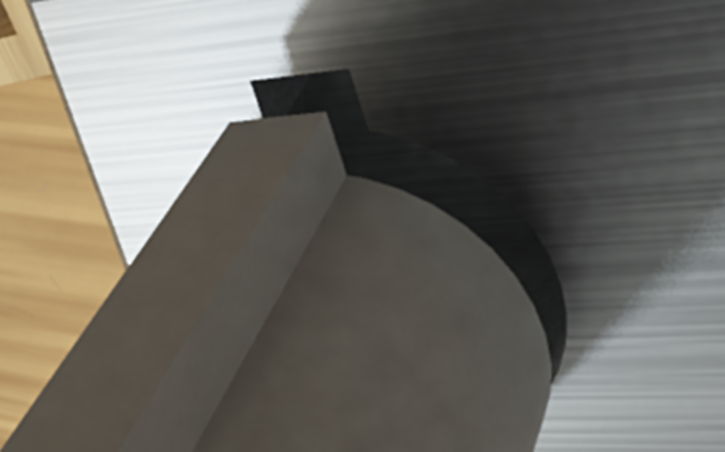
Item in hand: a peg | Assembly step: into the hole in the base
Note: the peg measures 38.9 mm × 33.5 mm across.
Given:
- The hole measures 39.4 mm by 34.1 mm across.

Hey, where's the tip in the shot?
(351, 340)

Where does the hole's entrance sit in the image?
(370, 294)

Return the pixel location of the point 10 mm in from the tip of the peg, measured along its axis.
(316, 411)

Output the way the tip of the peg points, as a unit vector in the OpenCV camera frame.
[0.45, -0.42, 0.79]

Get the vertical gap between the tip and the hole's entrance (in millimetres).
6.9 mm

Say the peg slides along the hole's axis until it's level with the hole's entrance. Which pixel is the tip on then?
(373, 294)

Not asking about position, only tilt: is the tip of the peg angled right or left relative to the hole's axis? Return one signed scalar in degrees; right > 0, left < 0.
0
